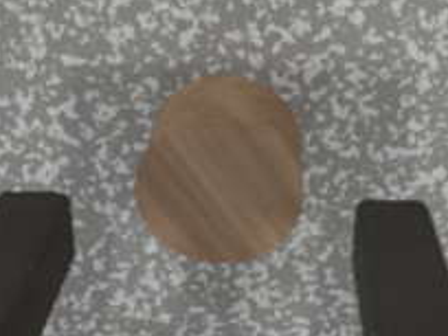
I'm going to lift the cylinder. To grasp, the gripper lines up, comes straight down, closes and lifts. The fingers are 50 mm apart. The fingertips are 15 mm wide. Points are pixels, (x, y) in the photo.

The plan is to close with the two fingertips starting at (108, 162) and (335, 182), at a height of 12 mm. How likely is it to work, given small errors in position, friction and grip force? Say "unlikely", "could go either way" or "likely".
likely
